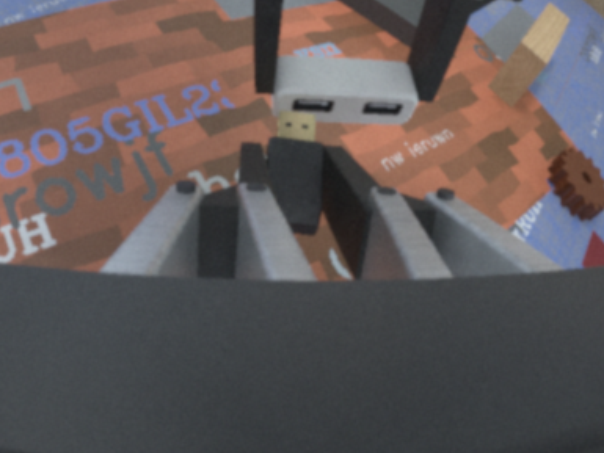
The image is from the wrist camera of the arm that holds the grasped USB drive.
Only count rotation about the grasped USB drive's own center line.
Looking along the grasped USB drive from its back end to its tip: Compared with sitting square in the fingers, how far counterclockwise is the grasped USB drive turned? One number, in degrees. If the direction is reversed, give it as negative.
0
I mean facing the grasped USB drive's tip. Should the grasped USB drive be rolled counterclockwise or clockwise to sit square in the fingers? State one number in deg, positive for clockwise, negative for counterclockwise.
0
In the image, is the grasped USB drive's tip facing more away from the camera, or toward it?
away
